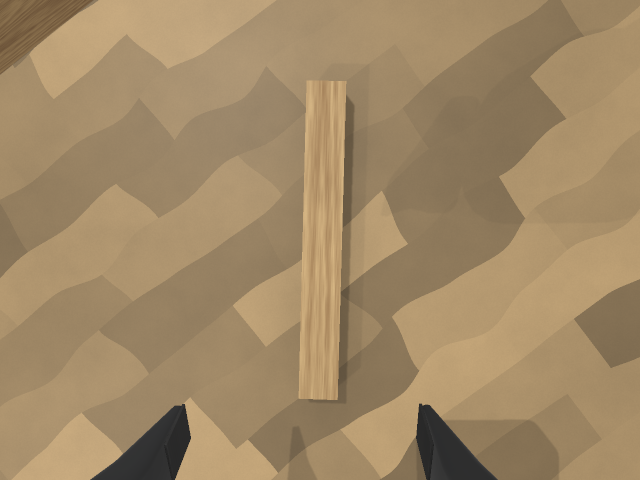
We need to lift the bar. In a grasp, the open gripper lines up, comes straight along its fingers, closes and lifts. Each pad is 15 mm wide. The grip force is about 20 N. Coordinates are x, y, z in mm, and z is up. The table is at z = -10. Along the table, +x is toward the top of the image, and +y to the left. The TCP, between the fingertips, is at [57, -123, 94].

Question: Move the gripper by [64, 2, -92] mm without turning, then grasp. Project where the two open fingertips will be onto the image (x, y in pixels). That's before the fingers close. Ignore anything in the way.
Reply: [242, 230] and [378, 228]

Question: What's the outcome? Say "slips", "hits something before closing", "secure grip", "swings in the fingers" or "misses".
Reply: secure grip

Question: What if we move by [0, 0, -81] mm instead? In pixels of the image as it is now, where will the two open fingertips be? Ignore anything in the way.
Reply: [241, 349] and [383, 348]

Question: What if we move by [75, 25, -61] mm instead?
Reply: [181, 207] and [338, 204]

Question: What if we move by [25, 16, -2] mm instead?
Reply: [144, 344] and [368, 343]

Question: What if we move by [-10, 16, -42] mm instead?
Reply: [187, 398] and [359, 398]

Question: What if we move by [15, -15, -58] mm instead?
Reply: [263, 333] and [423, 332]

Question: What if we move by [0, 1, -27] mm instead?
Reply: [209, 389] and [399, 388]

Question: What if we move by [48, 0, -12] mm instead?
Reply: [199, 272] and [410, 270]

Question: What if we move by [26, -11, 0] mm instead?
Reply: [220, 345] and [451, 343]
